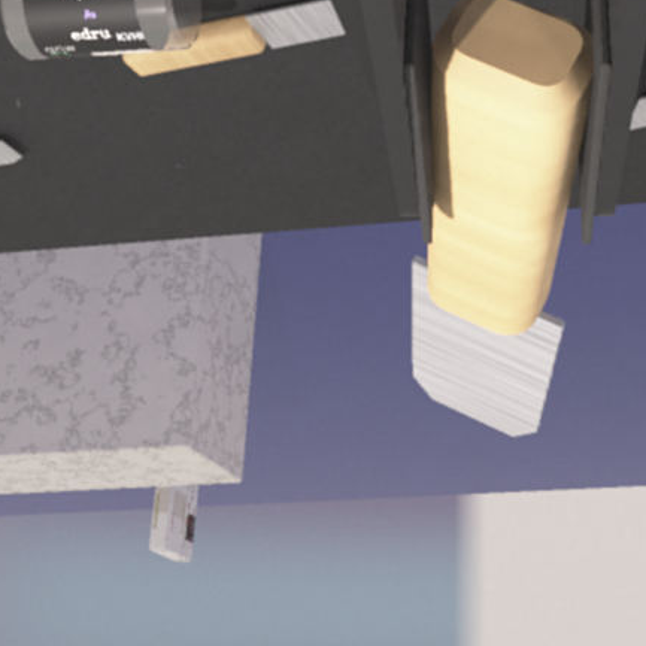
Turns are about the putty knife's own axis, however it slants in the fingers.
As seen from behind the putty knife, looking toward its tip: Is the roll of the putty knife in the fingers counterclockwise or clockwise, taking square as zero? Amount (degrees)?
25° clockwise
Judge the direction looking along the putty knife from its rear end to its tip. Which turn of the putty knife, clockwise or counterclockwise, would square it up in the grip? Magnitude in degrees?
25° counterclockwise
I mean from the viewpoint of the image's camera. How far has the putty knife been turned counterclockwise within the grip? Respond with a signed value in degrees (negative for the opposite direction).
-25
